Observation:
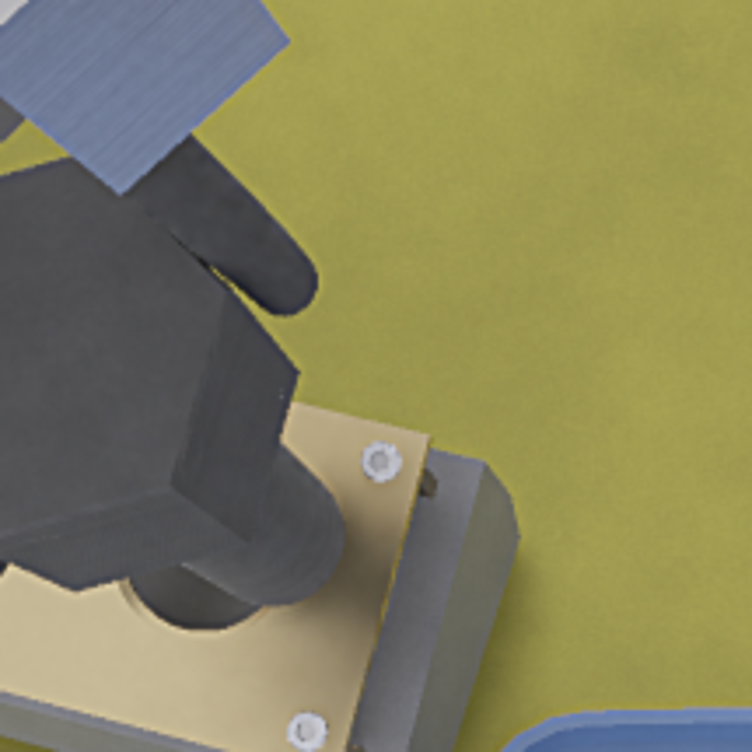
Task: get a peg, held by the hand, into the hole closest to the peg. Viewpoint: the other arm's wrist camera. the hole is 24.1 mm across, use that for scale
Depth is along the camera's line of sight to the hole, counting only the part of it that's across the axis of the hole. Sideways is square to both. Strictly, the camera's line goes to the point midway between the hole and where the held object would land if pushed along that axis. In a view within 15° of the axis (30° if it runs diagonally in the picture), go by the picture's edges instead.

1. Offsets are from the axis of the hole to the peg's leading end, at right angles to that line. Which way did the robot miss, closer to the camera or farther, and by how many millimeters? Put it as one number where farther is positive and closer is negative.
-9.0 mm

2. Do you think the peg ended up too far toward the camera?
Yes

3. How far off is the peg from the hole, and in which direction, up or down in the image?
6.1 mm up

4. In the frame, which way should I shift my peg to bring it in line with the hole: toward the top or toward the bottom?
bottom

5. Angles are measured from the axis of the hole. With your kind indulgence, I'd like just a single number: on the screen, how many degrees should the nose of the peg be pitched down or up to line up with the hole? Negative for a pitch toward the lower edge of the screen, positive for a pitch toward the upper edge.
+2.5°
